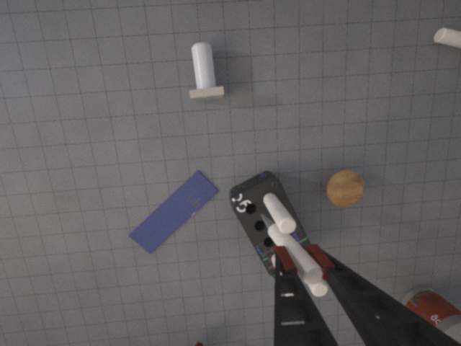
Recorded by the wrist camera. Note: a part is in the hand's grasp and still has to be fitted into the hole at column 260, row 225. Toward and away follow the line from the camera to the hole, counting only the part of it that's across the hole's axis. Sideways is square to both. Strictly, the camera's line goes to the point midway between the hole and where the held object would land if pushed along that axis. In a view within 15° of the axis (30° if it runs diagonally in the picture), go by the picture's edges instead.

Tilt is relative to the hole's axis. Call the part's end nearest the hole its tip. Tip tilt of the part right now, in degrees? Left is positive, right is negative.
+7°
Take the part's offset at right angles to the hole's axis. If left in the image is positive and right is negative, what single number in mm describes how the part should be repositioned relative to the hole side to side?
+5.2 mm
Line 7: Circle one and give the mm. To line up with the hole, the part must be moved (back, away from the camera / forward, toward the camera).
Back, away from the camera, 11.3 mm
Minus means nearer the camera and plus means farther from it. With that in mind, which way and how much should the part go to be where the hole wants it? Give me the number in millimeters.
+11.3 mm
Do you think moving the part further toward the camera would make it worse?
Yes
